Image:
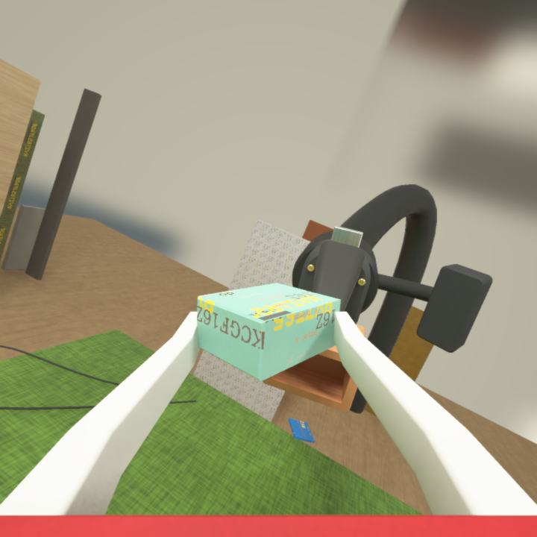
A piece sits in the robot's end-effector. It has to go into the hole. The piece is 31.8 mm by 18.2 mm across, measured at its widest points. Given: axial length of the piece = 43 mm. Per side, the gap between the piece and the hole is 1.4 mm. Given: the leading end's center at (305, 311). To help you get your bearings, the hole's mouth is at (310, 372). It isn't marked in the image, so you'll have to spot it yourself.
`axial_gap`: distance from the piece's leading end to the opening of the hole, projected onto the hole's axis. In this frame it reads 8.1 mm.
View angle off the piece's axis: 38 degrees
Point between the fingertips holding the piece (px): (268, 325)
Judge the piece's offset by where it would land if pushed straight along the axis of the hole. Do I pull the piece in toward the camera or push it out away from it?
Push it out away from the camera, 32.1 mm.
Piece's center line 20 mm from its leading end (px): (273, 321)
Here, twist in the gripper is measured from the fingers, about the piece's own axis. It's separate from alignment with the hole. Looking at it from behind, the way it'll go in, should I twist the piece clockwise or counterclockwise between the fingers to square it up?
counterclockwise
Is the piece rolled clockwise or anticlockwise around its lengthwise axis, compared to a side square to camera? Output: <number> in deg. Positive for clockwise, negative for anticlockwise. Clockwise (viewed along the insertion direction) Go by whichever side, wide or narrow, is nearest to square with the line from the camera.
28
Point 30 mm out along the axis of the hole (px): (299, 417)
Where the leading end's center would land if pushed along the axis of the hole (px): (308, 304)
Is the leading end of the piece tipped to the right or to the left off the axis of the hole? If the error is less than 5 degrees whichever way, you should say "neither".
Right
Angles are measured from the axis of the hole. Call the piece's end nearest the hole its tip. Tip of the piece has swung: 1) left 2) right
2
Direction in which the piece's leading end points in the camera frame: [0.67, -0.08, 0.74]
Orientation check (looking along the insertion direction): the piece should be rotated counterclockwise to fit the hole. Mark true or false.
False
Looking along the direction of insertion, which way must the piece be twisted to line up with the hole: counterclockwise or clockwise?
clockwise
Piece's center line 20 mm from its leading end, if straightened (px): (296, 333)
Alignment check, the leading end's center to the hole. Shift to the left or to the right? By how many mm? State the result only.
10.1 mm right
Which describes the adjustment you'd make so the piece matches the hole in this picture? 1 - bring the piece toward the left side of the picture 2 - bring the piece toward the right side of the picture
2
